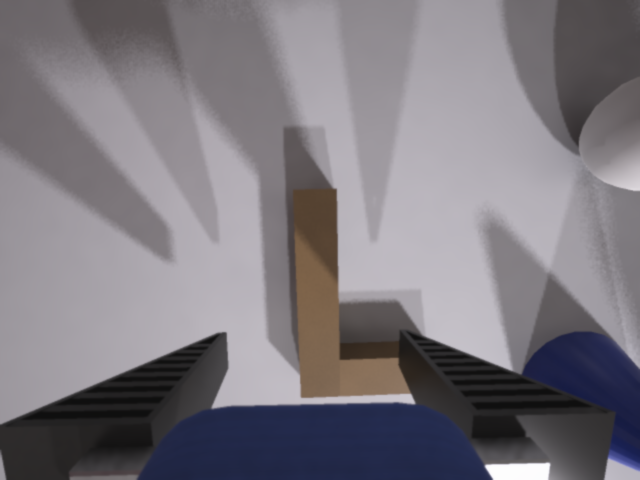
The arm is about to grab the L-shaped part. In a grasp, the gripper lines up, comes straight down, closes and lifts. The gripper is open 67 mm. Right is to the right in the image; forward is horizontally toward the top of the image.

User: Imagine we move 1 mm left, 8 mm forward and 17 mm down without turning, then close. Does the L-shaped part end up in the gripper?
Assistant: Yes.
